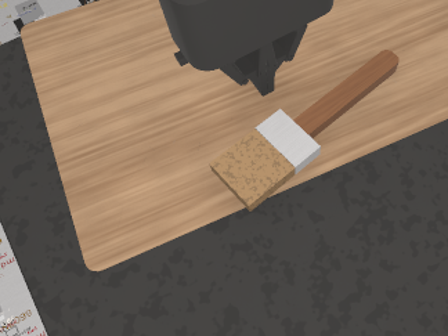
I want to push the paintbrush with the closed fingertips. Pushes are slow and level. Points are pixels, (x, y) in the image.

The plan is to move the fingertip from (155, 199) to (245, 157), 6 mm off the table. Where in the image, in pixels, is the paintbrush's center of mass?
(300, 131)

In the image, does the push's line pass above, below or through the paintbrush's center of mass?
Through it

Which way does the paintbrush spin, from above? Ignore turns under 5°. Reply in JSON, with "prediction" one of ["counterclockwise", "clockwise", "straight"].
{"prediction": "straight"}
